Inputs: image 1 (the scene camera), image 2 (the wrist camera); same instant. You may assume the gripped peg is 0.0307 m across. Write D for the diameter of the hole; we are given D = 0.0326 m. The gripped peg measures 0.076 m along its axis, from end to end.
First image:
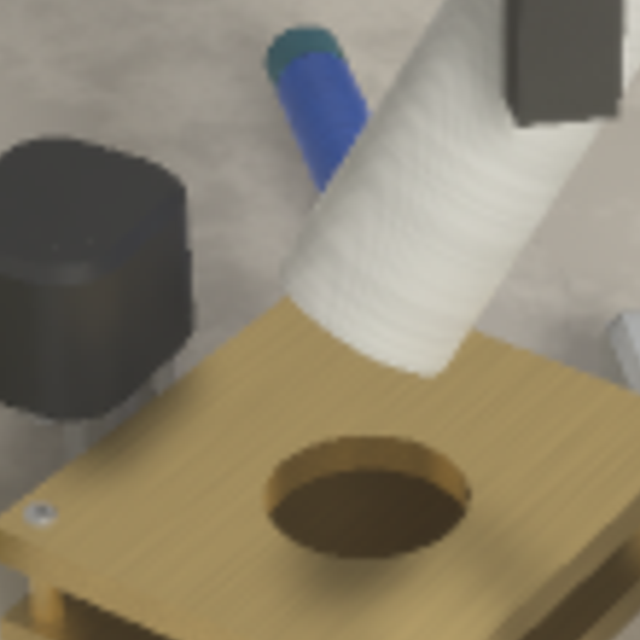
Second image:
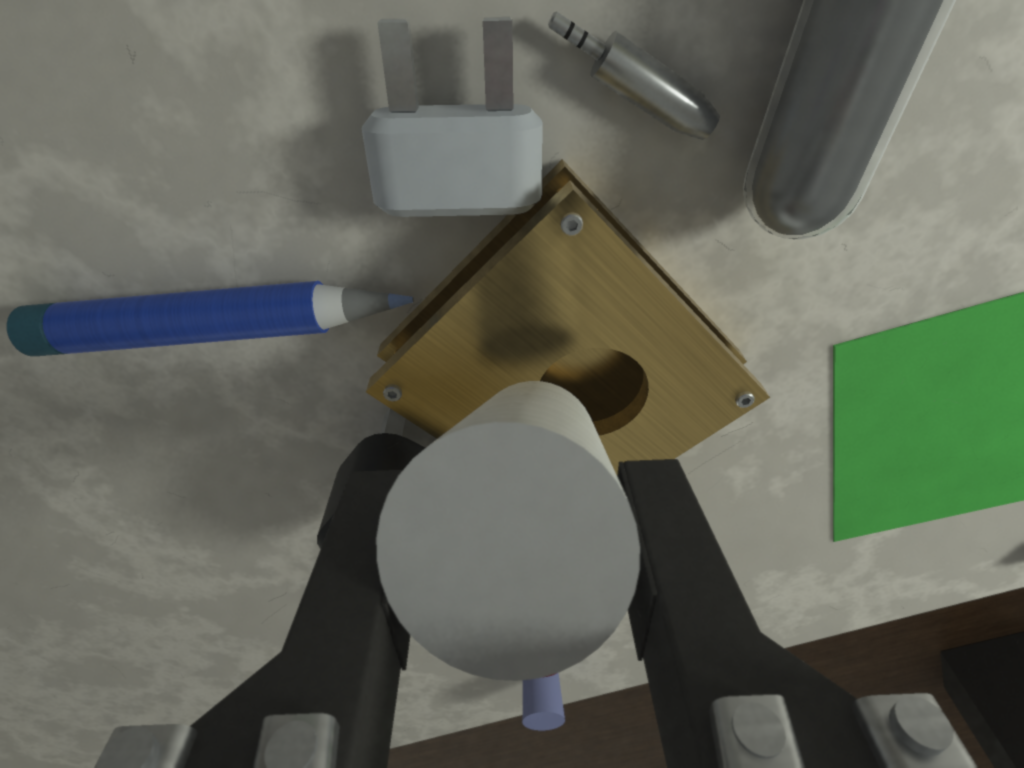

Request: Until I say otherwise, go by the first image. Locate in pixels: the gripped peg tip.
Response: [362, 315]
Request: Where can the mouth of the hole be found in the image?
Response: [366, 495]
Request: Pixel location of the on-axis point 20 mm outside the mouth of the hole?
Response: [364, 392]
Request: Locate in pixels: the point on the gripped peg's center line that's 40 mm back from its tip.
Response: [493, 109]
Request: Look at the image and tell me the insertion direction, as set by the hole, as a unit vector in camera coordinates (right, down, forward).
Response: [-0.06, 0.78, 0.62]
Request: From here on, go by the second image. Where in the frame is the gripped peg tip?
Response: [534, 441]
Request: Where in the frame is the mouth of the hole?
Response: [592, 395]
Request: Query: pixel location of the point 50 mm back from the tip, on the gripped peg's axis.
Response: [520, 493]
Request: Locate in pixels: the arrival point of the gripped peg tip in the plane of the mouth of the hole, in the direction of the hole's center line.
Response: [529, 388]
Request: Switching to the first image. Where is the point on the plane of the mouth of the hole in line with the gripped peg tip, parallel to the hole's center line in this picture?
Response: [365, 427]
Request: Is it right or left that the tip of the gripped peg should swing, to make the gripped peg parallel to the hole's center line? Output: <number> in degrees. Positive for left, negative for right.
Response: -31
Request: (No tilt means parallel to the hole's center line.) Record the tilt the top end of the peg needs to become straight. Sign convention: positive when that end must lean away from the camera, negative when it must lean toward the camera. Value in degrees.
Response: -12°
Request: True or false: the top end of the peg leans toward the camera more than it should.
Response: False
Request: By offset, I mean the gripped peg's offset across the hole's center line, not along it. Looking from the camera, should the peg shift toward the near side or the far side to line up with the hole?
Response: Near side
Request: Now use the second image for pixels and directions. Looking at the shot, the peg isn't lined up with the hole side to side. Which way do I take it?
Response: Right
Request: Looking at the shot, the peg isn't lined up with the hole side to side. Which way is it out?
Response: Left
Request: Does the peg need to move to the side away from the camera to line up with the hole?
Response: Yes
